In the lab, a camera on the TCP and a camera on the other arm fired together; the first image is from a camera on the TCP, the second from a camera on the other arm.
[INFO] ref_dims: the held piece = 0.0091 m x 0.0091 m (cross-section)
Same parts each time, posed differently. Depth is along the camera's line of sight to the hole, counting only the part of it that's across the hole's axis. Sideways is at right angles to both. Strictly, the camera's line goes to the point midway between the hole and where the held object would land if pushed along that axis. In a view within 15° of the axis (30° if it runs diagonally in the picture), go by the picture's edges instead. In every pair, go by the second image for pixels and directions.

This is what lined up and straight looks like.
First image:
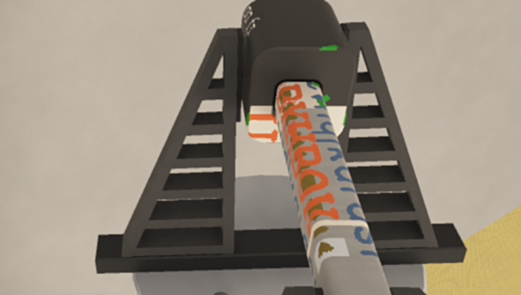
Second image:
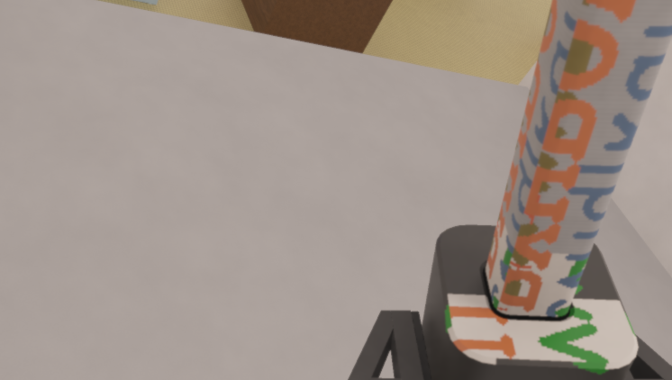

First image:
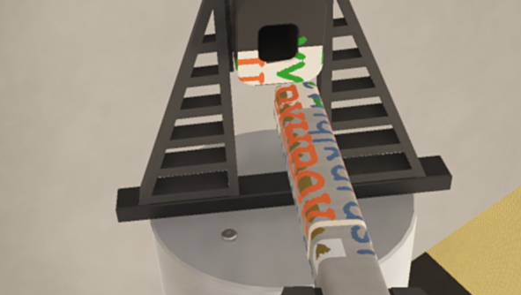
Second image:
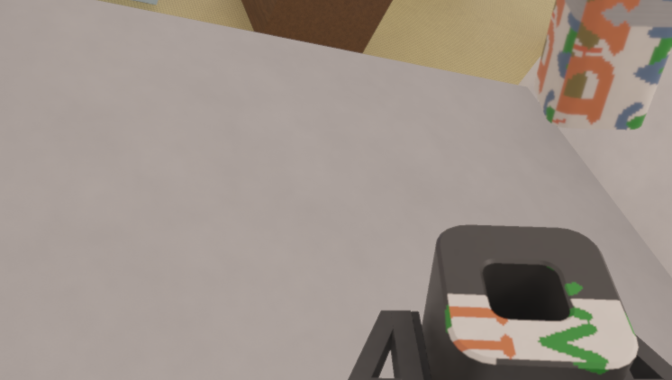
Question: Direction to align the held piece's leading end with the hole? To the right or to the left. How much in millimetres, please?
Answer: 0 mm

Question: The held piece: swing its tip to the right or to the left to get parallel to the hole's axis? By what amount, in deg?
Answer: 0°

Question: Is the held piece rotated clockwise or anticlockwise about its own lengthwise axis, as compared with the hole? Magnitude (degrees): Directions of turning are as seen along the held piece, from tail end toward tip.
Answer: 0°

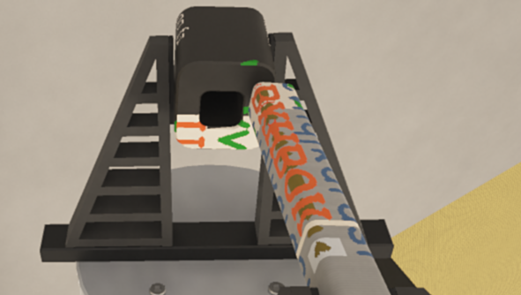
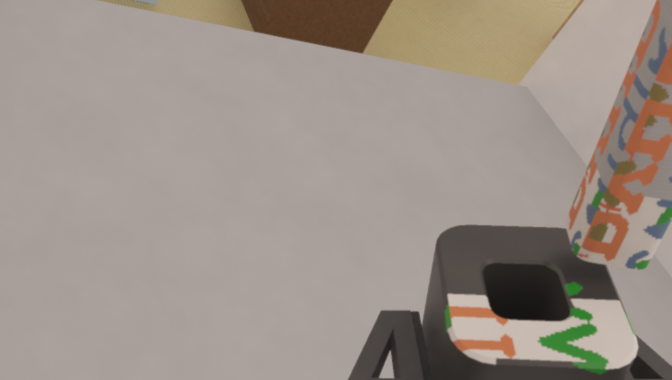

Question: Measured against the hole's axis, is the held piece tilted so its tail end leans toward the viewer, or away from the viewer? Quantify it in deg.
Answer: 6° away

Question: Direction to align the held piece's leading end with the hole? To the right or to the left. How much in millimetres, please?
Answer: 7 mm left

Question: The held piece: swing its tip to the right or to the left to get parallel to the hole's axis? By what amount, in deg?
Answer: 3° right

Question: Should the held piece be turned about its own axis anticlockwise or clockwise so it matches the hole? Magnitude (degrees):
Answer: 5° anticlockwise
